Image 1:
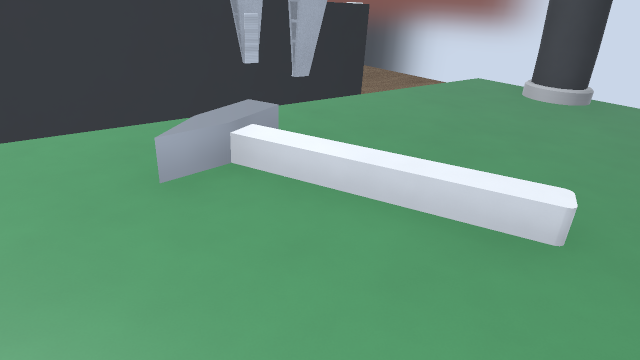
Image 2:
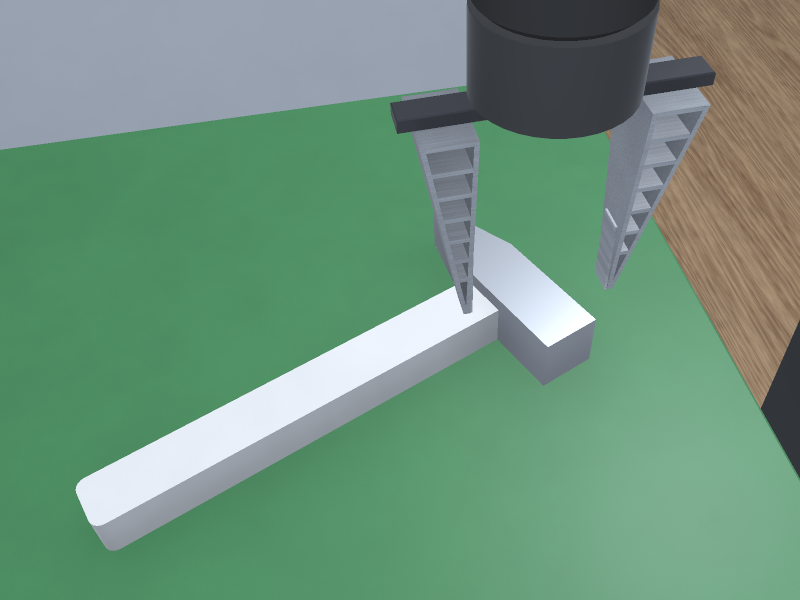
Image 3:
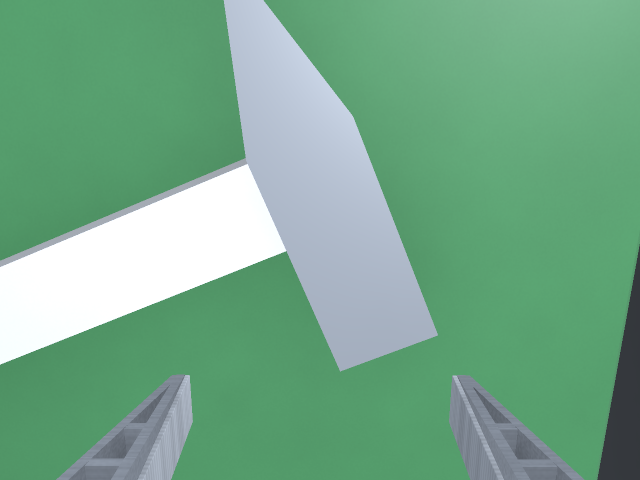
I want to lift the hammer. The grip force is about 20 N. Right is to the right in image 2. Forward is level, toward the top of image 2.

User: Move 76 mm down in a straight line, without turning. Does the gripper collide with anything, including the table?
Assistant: Yes.
